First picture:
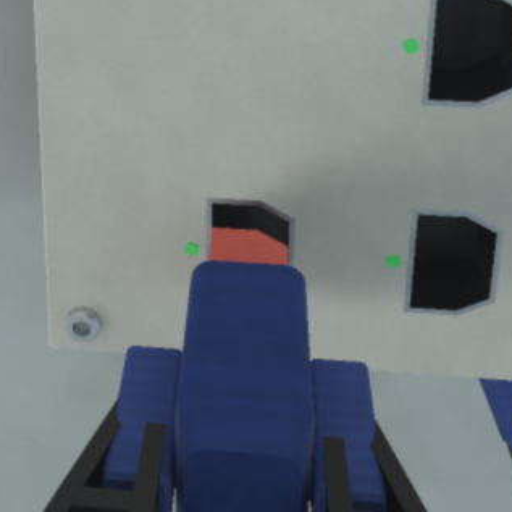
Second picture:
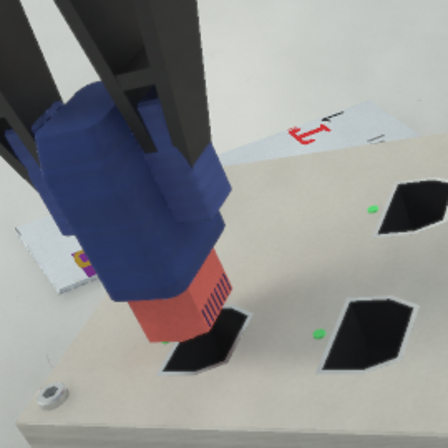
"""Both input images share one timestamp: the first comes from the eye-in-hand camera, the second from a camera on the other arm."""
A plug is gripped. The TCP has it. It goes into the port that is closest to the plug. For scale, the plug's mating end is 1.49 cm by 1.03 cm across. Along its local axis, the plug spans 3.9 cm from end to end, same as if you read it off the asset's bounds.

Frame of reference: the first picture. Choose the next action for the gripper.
It's lined up and straight, so push it straight in.
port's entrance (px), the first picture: (249, 251)
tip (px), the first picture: (248, 275)
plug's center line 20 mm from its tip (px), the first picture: (245, 380)
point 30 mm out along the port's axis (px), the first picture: (245, 409)
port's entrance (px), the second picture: (208, 338)
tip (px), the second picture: (195, 311)
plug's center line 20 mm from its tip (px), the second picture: (144, 212)
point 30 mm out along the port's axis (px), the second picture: (132, 190)
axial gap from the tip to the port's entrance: 5.7 mm
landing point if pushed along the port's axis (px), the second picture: (208, 337)
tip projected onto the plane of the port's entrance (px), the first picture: (248, 250)
